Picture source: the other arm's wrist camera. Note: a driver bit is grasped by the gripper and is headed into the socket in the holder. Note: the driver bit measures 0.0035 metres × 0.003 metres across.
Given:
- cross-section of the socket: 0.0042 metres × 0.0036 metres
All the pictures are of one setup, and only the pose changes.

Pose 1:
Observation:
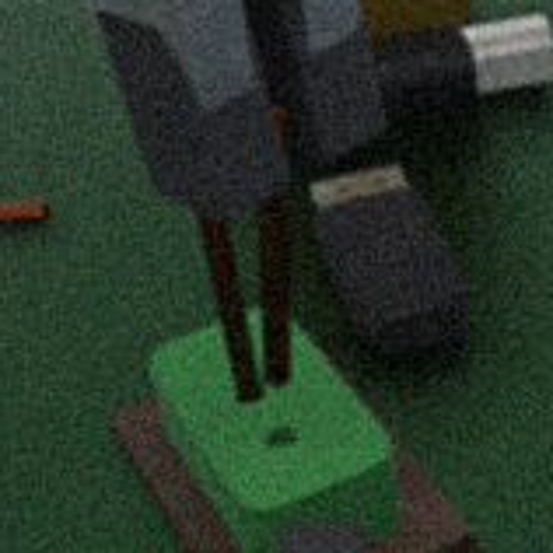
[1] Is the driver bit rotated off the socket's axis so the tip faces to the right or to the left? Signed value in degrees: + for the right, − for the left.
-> -7.5
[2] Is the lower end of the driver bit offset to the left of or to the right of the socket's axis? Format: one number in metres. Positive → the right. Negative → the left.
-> 0.0009
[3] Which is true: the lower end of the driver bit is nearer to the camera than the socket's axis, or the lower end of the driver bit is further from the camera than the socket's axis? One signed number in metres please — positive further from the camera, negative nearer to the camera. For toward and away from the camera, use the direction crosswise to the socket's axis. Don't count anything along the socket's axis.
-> -0.0030
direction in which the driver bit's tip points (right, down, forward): [-0.06, 0.66, 0.75]

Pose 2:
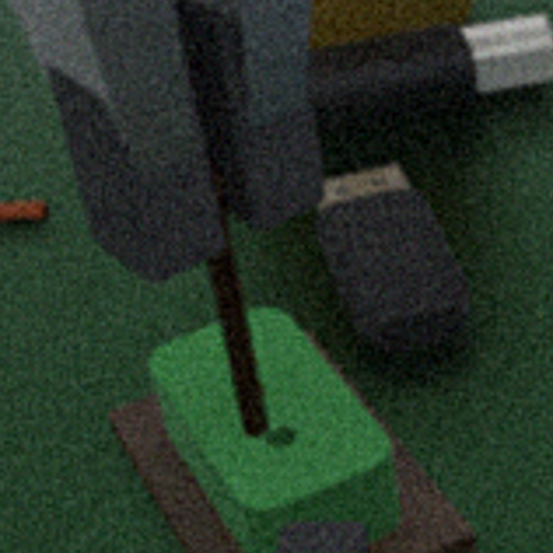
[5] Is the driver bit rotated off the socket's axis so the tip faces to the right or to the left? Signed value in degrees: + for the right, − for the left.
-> -0.5
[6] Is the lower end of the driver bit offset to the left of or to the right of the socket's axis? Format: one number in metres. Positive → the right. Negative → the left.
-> -0.0026
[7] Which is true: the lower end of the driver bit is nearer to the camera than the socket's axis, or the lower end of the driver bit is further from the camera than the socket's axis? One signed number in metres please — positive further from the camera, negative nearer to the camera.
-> -0.0045
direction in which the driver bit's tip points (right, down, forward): [0.07, 0.67, 0.74]

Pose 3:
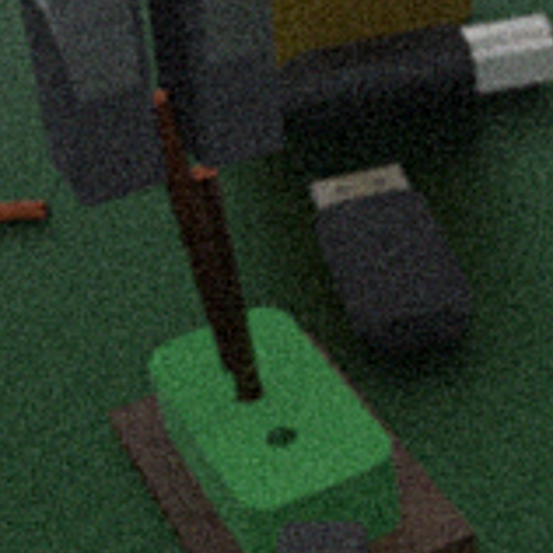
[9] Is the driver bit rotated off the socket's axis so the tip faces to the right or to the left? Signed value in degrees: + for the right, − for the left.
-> 3.8
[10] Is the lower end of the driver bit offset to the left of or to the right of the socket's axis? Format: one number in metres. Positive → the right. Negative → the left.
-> -0.0033
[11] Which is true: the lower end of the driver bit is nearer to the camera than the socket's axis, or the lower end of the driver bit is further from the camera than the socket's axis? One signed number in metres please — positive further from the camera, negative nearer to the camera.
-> 0.0009
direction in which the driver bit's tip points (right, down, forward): [0.15, 0.67, 0.73]

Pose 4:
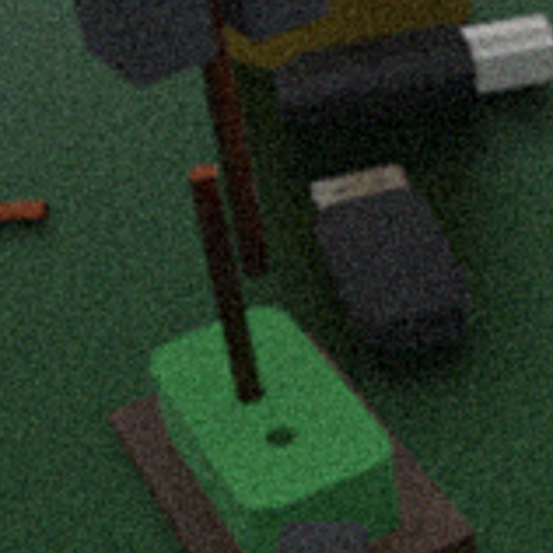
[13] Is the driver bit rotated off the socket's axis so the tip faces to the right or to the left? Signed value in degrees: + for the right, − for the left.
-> 0.0
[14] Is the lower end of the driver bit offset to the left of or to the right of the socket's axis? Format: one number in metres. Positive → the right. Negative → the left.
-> 0.0011
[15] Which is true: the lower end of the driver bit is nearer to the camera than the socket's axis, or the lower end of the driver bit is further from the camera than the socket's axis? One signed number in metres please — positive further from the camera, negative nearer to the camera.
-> -0.0005
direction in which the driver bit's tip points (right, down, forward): [0.09, 0.69, 0.72]

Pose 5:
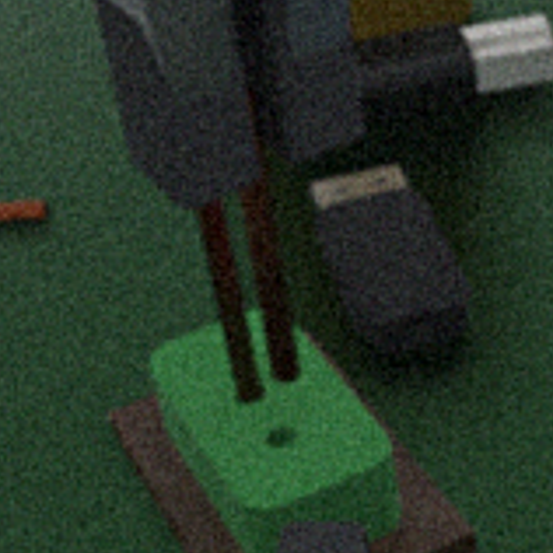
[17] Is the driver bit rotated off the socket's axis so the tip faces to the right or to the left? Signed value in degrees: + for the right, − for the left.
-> -1.4
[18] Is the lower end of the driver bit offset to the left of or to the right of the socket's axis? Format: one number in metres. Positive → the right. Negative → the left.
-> 0.0020
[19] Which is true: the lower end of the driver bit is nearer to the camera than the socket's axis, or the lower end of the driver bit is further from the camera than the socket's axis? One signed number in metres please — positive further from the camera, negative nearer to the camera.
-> -0.0022
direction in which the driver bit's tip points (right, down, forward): [0.07, 0.72, 0.69]
